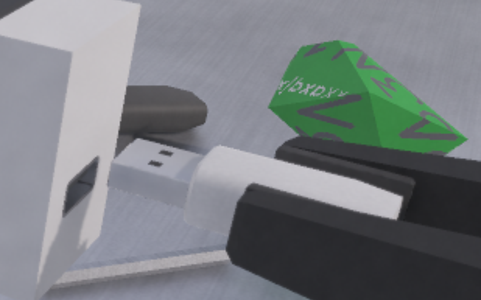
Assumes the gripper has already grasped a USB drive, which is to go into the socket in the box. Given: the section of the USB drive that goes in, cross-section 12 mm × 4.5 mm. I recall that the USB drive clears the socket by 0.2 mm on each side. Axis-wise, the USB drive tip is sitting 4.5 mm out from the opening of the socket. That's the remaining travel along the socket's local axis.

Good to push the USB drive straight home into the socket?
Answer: No. Shift the USB drive 5.4 mm down in the image and 1.6 mm closer to the camera. Then guide it straight in.
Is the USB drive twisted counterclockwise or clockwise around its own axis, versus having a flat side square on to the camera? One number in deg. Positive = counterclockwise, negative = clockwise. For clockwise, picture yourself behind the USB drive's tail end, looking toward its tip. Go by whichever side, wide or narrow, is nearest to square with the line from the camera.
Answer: 22.8
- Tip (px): [121, 161]
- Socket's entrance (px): [80, 186]
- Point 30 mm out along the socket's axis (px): [282, 245]
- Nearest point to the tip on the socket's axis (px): [108, 194]
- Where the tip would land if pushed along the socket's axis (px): [93, 153]
